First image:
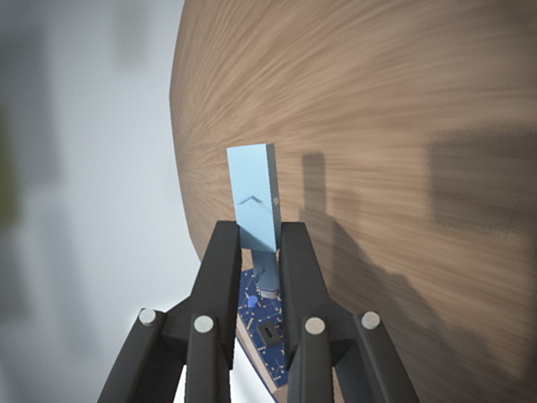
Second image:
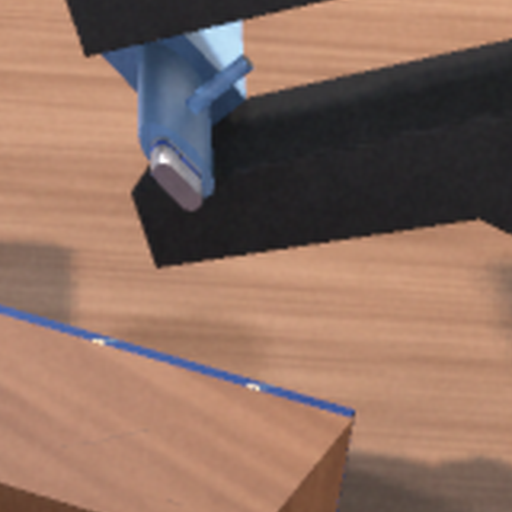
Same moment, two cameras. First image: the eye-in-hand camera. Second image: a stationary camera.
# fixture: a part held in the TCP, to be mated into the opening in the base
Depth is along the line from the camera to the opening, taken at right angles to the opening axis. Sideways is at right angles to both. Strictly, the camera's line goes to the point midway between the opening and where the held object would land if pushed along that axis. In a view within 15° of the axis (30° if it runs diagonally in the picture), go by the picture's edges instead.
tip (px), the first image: (268, 296)
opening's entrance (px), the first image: (268, 332)
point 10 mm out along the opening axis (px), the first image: (270, 326)
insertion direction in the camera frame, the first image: [-0.09, 0.81, 0.58]
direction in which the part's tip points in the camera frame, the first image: [0.10, 0.96, 0.27]
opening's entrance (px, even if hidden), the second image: (59, 371)
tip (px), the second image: (177, 186)
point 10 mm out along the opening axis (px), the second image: (97, 332)
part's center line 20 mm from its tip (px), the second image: (174, 105)
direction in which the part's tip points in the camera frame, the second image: [-0.09, 0.58, -0.81]
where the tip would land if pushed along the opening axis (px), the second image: (26, 340)
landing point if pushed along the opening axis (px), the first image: (262, 328)
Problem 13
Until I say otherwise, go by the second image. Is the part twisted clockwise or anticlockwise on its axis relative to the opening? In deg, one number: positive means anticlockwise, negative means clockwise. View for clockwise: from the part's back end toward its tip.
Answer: 42
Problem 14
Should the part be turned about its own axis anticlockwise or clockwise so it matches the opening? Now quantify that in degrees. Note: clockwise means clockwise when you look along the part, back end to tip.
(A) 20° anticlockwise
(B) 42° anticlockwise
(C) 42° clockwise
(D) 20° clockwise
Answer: C
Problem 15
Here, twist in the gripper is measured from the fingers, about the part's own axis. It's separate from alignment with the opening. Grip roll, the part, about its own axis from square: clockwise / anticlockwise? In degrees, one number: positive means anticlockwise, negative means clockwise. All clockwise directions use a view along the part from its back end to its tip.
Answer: -23
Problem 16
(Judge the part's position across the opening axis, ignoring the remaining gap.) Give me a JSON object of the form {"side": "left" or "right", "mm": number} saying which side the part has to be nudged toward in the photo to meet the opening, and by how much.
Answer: {"side": "right", "mm": 4.6}
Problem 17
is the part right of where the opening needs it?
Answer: no
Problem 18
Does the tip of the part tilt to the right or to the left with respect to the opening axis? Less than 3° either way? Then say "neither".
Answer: right
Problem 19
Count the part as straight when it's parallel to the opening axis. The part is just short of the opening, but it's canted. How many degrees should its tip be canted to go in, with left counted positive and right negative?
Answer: +20°
